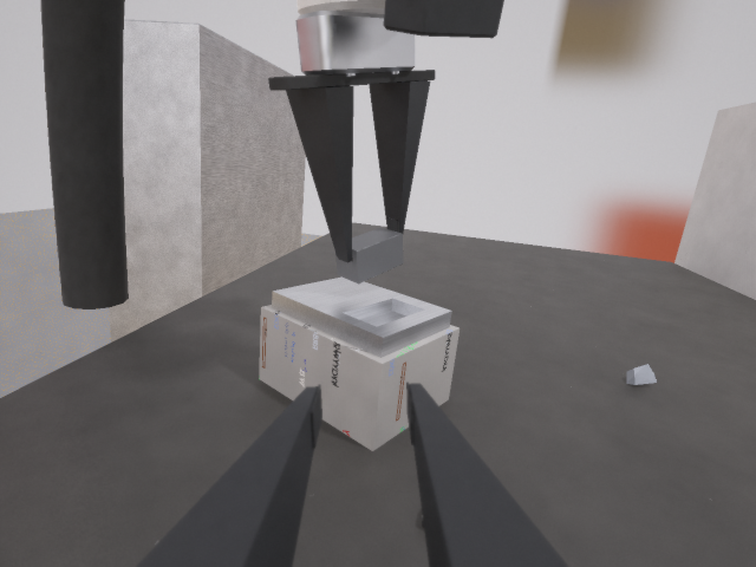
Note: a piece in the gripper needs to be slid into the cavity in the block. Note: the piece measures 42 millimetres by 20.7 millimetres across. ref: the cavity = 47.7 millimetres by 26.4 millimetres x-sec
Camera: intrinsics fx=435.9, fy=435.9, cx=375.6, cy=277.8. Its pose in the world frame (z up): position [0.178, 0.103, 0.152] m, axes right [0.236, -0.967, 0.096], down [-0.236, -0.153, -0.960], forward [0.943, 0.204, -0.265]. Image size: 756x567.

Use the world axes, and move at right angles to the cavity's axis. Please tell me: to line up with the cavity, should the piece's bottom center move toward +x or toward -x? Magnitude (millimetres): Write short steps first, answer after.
Move to the right ≈ 11.8 mm, along [0.20, -0.98, 0.00]
Move away from the viewer ≈ -36.9 mm, along [0.98, 0.20, 0.00]
x: 11.8 × 0.2 + -36.9 × 0.98 = -33.8 mm
So: -x, 33.8 mm
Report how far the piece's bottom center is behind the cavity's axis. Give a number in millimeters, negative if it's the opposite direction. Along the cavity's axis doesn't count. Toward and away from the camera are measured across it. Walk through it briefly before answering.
Bottom at [371, 269], cavity at [385, 311]
Gap along the axis ≈ 15.4 mm
Pushed straight in, it lands at [369, 291]
Its miss has a component of 17.9 px away from the viewer
Scale that way ≈ 0.49 px/mm
Offset = 17.9 / 0.49 = 36.5 mm
So: 36.5
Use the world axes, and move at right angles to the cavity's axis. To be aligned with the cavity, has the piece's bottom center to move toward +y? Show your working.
Move to the right ≈ 11.8 mm, along [0.20, -0.98, 0.00]
Move away from the viewer ≈ -36.9 mm, along [0.98, 0.20, 0.00]
y: 11.8 × -0.98 + -36.9 × 0.2 = -18.9 mm
So: no
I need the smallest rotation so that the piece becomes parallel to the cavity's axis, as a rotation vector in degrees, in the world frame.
[6, 11, 0]
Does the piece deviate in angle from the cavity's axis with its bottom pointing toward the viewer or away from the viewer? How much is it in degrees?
away, 10 degrees
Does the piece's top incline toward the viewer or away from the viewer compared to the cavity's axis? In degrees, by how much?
toward, 10 degrees
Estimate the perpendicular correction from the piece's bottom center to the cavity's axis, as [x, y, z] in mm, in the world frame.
[-33.7, -19.1, 0.0]
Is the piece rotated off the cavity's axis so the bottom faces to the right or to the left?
right
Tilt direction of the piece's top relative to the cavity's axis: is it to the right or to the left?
left
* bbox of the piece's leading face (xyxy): [338, 257, 402, 284]
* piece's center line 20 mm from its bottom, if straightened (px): [373, 240]
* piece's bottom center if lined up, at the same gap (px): [388, 286]
